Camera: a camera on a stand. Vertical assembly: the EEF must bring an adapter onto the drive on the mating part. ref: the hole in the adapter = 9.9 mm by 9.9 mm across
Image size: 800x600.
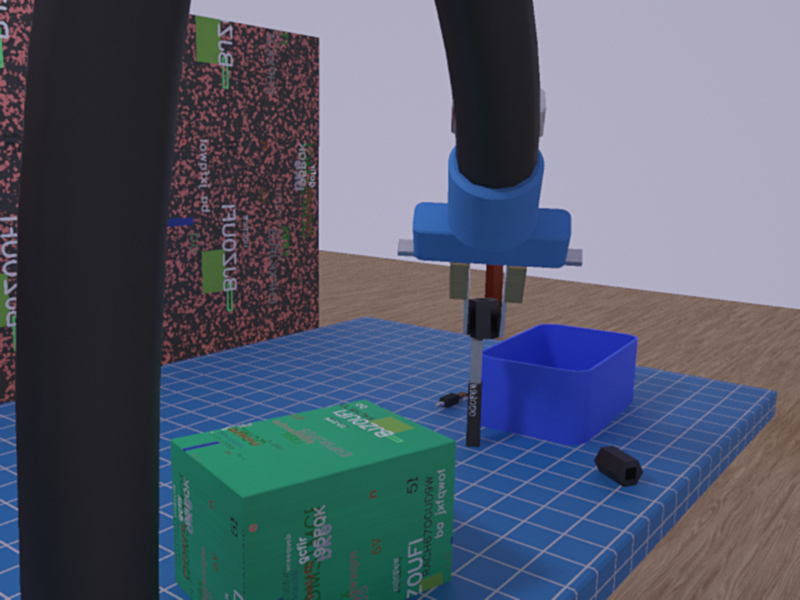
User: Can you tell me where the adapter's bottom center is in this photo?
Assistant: (483,337)
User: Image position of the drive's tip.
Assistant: (477,339)
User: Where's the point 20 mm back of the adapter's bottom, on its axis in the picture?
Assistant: (483,313)
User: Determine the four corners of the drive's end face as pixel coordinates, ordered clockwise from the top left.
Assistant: (471,337), (482,338), (482,340), (471,340)
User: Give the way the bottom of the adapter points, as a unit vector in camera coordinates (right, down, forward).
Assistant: [0.01, 0.99, 0.13]
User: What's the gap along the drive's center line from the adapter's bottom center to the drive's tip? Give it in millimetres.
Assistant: 3 mm
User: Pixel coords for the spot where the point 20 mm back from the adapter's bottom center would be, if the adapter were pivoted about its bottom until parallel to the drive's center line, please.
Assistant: (484,313)
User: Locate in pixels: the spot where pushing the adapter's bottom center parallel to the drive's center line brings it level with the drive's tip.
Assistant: (483,340)
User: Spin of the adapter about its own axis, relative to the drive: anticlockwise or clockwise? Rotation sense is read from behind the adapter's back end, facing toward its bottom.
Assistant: clockwise
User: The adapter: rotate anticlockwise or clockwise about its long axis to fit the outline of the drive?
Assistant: anticlockwise
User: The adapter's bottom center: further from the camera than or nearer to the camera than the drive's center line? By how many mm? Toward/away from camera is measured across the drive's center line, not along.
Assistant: Unclear from this view: somewhere between 13 mm nearer and 3 mm further. I'd look again from closer, or from another side.
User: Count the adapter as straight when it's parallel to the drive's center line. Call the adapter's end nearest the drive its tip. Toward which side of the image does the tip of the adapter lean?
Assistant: Right
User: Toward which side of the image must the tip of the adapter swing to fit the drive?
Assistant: Left
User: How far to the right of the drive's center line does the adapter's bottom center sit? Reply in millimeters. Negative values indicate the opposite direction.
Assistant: 5
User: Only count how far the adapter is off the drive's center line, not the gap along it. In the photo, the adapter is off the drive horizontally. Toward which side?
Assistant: The right side
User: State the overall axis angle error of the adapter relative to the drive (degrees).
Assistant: 4
